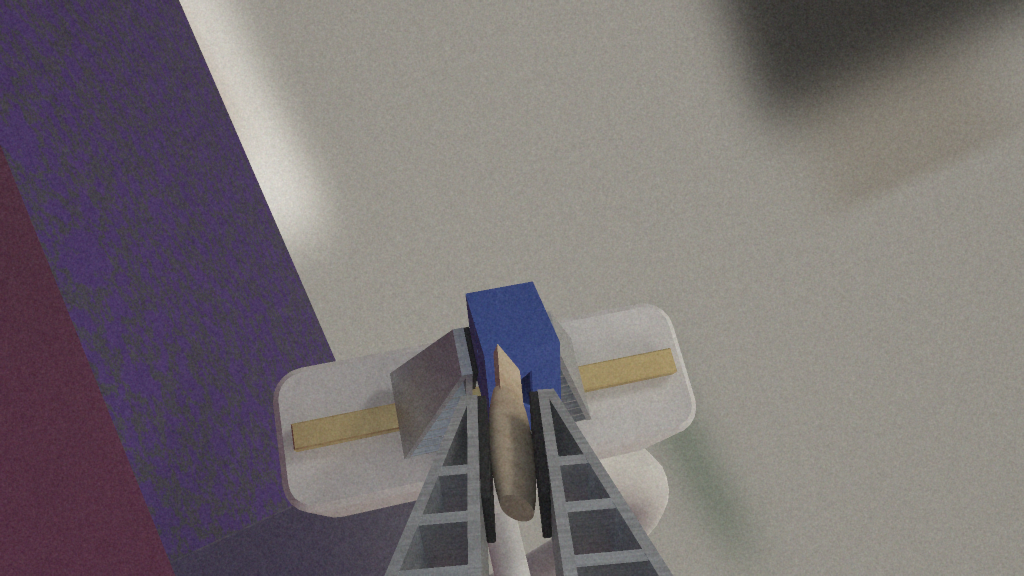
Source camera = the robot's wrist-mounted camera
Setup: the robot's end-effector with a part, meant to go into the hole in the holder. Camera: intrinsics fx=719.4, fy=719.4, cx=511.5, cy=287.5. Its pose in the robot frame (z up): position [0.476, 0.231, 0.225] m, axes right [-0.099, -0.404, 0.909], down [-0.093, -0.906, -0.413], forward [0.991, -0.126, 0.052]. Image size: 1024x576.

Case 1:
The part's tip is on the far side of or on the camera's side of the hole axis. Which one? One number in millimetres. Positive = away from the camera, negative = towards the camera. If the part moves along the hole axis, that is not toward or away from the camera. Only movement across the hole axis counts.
-21.6

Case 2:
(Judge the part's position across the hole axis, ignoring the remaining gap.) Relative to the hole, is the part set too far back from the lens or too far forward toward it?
Too far forward toward the lens, 21.6 mm.

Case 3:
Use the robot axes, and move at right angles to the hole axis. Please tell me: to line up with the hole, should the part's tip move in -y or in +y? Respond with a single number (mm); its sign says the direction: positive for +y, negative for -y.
-18.8

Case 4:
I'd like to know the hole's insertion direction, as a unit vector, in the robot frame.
[0.87, 0.50, 0.07]

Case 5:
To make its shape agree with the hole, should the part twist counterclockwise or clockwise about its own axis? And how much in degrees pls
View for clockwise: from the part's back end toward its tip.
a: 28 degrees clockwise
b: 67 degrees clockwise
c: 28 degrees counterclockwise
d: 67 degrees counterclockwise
a

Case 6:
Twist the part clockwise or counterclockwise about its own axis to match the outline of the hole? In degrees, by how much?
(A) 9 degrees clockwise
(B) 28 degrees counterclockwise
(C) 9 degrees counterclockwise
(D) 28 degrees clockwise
D
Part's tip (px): (504, 358)
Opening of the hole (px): (525, 391)
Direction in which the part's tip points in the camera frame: [-0.06, -0.60, 0.80]
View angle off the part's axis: 42 degrees
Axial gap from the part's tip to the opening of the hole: 11.4 mm
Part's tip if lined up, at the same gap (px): (538, 428)
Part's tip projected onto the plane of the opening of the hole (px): (492, 323)
